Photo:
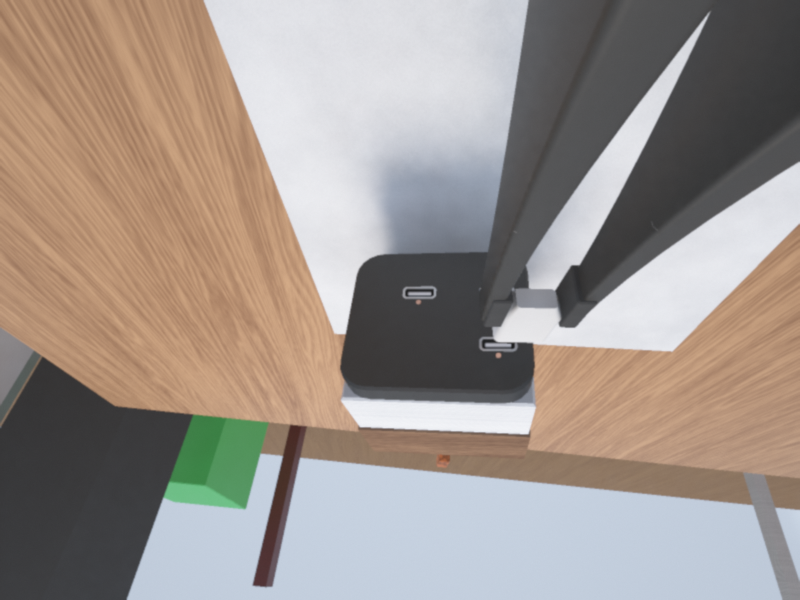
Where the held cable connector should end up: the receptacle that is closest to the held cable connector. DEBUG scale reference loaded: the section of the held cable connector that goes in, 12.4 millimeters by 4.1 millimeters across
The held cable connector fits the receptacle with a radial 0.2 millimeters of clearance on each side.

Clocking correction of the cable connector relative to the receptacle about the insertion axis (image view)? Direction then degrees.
CW 4 deg
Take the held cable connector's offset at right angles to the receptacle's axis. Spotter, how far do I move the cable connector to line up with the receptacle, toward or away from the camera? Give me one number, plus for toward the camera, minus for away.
-2.8 mm
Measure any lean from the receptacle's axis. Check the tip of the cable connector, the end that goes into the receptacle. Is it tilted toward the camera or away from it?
Away from it
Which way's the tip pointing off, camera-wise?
Away from the camera.
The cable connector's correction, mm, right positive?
-5.5 mm
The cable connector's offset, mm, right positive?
5.5 mm
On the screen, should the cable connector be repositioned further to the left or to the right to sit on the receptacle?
It should be repositioned further to the left.
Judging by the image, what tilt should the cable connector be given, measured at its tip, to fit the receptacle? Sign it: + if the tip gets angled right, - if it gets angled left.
10°
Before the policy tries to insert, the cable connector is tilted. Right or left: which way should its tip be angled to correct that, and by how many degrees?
Right, 10 degrees
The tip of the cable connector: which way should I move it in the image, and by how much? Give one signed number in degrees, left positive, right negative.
-10°
